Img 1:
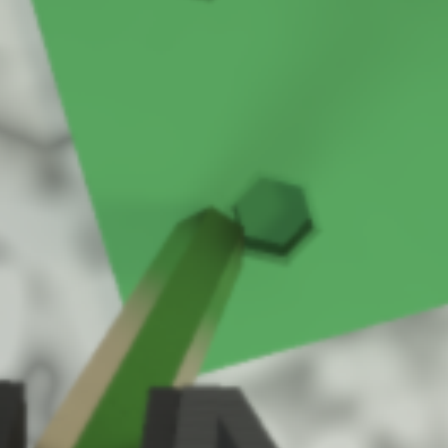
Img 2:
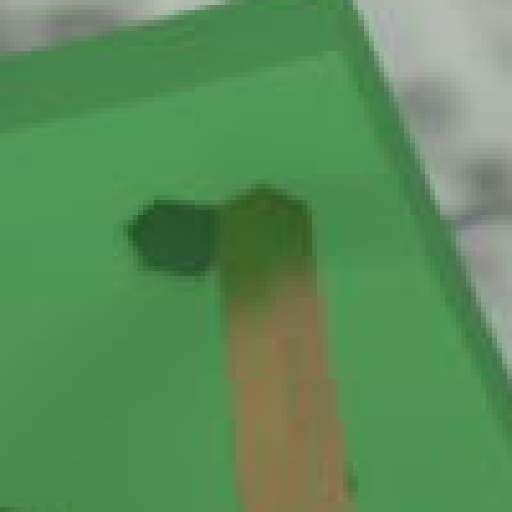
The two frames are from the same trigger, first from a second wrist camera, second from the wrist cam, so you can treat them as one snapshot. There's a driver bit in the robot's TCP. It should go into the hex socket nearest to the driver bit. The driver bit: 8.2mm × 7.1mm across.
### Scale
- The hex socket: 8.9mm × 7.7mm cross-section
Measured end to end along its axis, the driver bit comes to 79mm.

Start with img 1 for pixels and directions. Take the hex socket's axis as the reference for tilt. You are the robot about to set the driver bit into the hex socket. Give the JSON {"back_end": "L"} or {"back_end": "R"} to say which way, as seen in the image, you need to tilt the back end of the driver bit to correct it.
{"back_end": "R"}
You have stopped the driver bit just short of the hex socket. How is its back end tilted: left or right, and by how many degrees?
Left, 5°
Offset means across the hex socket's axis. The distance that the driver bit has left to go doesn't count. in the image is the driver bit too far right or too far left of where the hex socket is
too far left
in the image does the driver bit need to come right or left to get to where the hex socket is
right
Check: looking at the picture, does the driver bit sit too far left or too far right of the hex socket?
Too far left
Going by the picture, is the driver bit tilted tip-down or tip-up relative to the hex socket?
tip-up
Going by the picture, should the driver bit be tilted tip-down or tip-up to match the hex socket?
tip-down
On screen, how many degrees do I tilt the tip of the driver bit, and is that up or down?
5°, down
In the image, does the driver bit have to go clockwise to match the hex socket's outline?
No.
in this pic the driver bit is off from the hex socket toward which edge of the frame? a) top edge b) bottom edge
b
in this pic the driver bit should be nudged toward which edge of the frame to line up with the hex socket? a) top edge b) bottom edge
a
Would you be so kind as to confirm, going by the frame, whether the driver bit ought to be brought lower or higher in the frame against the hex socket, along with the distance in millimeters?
Higher, 2.5 mm
